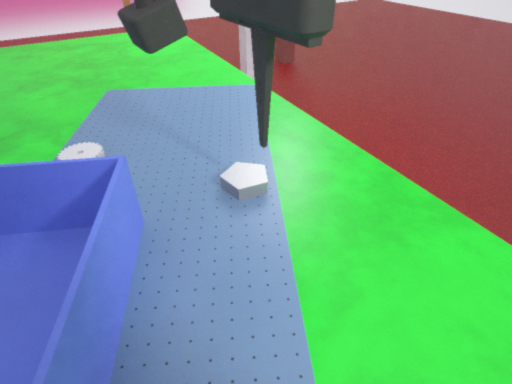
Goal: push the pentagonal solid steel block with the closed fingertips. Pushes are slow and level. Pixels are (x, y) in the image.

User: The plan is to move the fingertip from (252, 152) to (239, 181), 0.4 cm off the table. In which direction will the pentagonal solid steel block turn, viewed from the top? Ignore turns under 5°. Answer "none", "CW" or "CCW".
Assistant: CCW
